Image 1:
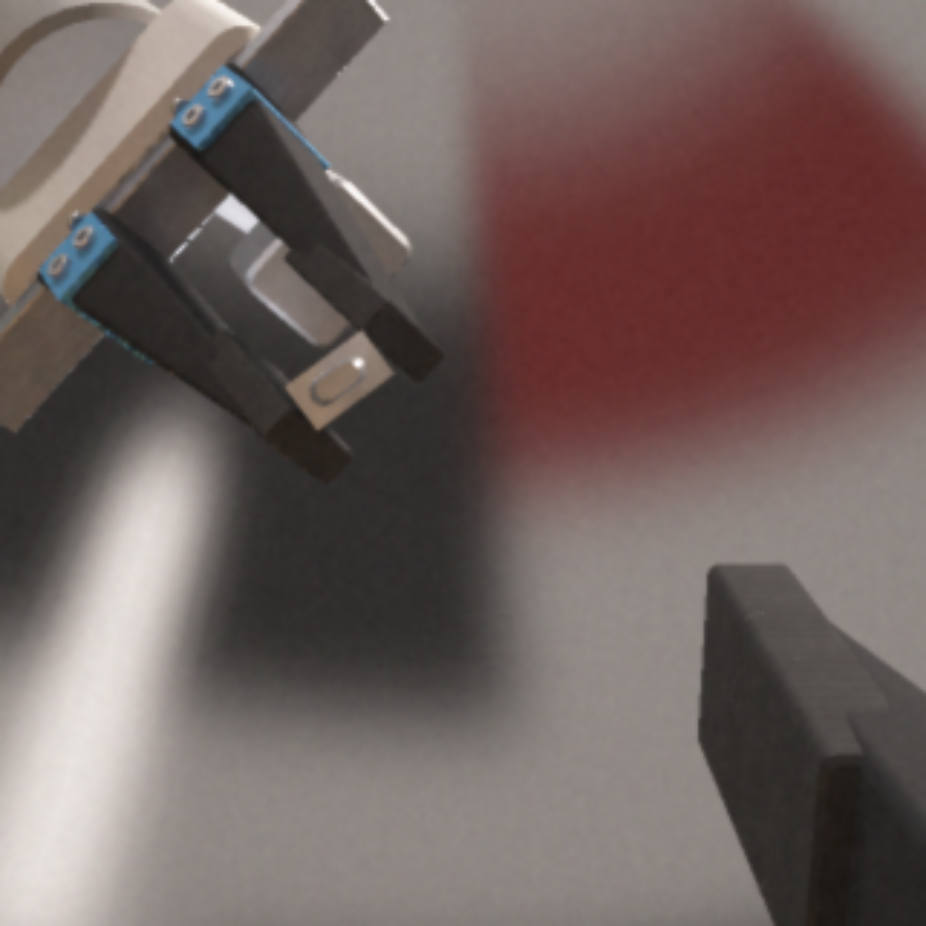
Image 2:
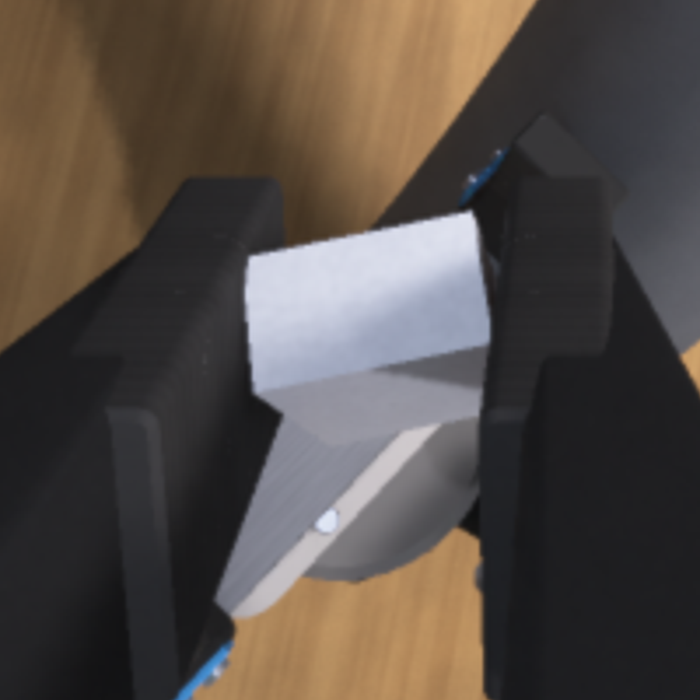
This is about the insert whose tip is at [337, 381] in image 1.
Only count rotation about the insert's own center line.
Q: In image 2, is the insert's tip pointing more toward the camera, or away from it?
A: Away
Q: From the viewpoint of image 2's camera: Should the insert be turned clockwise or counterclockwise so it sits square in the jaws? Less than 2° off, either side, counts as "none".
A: Clockwise
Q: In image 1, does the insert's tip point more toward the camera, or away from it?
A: Toward
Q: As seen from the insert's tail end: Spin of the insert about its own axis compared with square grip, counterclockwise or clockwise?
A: Counterclockwise
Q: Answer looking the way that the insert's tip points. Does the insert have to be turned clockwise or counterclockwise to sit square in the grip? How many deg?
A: 11° clockwise
